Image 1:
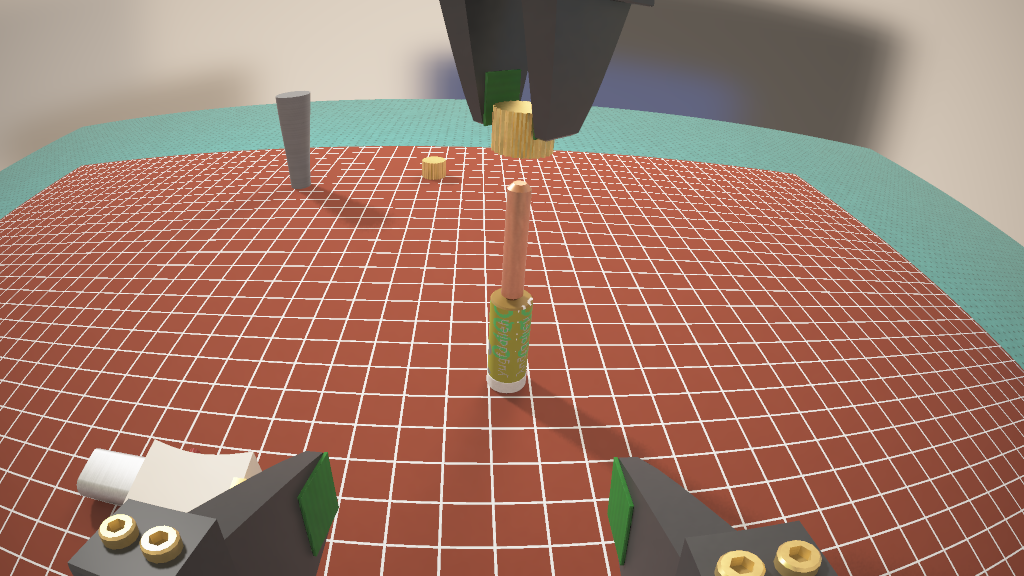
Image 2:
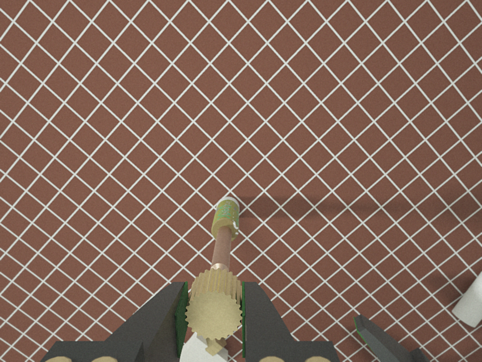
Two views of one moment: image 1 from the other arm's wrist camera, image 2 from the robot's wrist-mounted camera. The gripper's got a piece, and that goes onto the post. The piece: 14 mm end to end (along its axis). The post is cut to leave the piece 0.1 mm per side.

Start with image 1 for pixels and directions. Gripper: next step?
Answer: It's lined up and straight, so slide it straight on.
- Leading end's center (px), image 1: x=522, y=149
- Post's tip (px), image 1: x=519, y=182
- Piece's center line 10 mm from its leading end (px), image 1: x=524, y=118
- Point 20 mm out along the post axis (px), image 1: x=524, y=122
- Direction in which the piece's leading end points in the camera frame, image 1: [-0.06, 0.85, 0.53]
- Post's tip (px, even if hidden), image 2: x=219, y=274
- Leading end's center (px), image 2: x=217, y=290
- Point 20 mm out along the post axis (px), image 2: x=215, y=305
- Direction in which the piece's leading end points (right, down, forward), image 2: [0.00, -0.24, 0.97]
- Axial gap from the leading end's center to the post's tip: 11.2 mm
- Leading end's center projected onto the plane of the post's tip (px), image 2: x=219, y=274
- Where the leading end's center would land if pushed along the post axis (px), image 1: x=519, y=182
